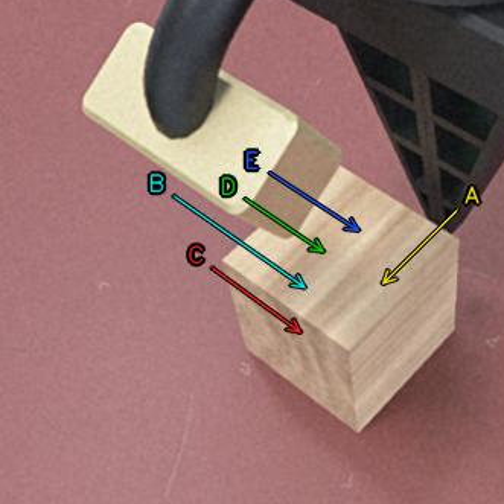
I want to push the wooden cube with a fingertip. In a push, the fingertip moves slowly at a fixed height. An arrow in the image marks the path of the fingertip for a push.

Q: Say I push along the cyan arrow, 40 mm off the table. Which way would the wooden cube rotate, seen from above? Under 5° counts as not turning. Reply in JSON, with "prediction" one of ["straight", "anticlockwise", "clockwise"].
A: {"prediction": "anticlockwise"}
